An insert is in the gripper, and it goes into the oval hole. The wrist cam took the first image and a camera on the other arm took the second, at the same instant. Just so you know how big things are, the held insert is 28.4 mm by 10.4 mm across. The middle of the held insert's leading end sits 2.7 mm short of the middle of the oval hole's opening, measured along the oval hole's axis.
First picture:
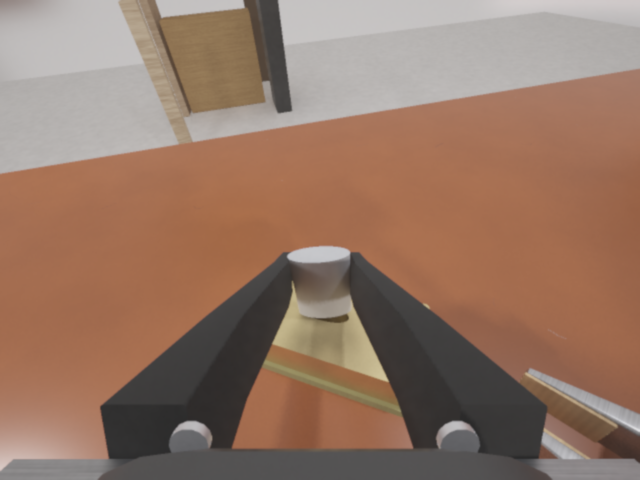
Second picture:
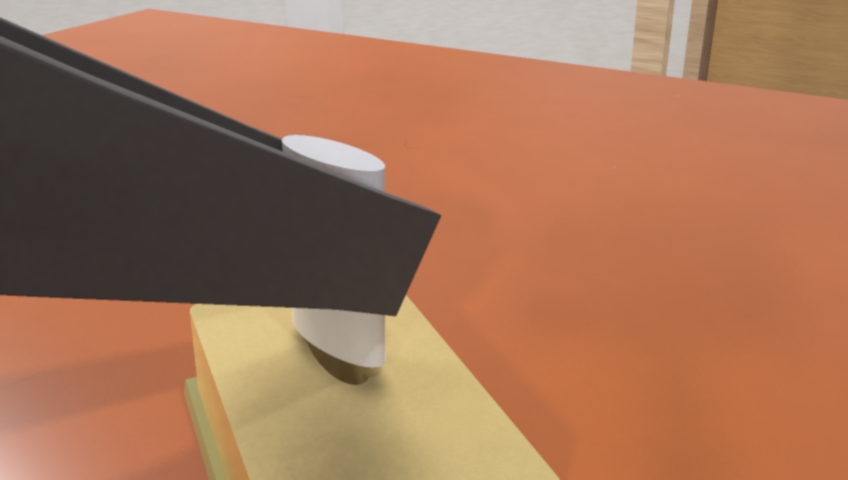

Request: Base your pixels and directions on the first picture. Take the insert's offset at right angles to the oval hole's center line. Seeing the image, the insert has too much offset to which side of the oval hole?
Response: The right

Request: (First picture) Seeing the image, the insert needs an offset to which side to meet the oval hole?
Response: The left

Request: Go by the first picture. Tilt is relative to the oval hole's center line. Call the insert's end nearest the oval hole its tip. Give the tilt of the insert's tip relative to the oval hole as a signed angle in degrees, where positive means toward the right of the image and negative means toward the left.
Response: +3°

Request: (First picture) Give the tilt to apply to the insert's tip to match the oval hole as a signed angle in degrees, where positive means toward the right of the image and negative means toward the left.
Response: -3°

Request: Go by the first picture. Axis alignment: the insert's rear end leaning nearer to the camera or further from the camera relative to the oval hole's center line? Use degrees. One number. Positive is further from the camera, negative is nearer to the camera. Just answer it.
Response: 1

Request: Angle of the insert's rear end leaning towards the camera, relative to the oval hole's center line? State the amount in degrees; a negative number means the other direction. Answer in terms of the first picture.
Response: -1

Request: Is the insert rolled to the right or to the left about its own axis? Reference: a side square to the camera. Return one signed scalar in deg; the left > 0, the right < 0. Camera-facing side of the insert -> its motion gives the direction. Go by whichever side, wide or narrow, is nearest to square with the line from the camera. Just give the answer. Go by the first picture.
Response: 5

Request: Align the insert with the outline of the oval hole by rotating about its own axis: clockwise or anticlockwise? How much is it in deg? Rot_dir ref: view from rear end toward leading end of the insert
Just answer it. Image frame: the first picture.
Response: Clockwise, 20°

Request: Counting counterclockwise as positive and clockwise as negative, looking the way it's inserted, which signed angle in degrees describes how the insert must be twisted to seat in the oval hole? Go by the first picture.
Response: -20°
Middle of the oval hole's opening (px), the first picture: x=323, y=311
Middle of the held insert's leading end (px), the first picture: x=325, y=309
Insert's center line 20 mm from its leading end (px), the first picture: x=322, y=285
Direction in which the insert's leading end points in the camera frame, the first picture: [0.08, 0.76, 0.64]
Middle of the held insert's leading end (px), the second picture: x=337, y=338
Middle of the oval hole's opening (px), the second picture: x=336, y=346
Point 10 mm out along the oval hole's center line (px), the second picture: x=335, y=305
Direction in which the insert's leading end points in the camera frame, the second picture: [-0.02, 0.92, 0.40]
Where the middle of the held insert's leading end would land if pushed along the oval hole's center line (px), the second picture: x=337, y=349
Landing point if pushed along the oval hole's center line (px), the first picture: x=325, y=312

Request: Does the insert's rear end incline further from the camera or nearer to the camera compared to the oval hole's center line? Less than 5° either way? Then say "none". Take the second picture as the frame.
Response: none

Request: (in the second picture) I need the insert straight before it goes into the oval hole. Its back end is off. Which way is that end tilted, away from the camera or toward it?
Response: Away from the camera.

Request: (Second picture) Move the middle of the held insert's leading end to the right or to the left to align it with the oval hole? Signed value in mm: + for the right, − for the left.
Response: 0
